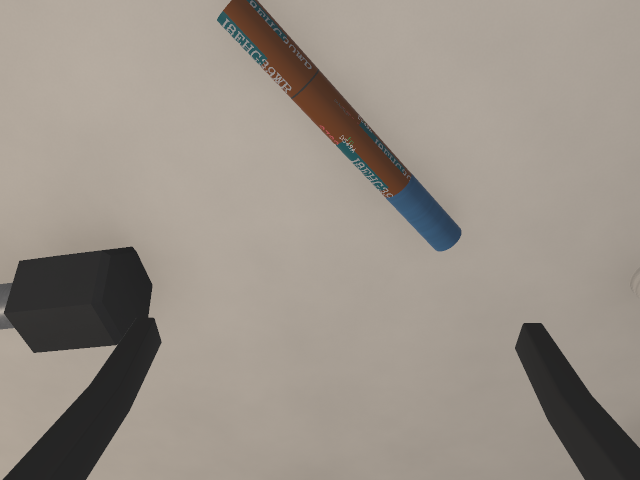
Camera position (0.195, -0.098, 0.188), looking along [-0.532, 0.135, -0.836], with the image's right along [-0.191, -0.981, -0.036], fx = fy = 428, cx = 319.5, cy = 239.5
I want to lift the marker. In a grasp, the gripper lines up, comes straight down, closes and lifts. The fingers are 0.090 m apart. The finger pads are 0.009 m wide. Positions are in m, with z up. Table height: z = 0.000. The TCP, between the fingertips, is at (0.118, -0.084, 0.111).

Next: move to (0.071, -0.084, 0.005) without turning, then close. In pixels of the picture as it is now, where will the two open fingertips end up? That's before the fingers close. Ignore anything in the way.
(266, 247) and (441, 248)

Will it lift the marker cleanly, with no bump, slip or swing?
No.
